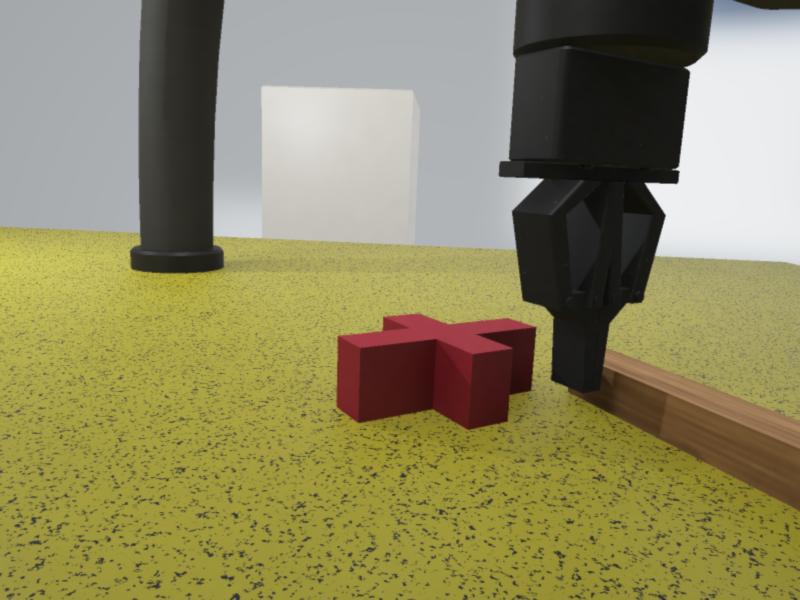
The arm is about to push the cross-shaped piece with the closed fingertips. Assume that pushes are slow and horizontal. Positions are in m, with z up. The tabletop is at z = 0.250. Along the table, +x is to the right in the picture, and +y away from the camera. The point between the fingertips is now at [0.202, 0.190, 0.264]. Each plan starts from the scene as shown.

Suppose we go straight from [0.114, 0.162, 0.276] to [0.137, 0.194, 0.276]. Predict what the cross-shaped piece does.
It slides, and turns clockwise by about 15° (seen from above).

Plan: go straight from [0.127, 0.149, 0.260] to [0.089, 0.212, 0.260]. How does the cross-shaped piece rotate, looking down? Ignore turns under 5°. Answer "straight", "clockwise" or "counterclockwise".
clockwise

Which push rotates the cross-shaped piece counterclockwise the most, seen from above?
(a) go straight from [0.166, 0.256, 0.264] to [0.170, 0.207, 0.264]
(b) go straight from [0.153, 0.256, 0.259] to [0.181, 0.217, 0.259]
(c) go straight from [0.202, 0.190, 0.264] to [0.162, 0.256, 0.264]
(c)

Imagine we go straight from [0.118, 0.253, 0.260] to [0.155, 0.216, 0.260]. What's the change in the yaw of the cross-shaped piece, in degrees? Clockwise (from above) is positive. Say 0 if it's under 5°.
19

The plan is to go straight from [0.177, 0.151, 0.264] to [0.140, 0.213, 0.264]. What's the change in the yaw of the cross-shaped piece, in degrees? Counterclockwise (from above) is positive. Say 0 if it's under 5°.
0

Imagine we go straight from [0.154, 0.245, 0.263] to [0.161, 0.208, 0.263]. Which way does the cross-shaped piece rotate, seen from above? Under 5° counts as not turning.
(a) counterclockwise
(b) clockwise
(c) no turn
b
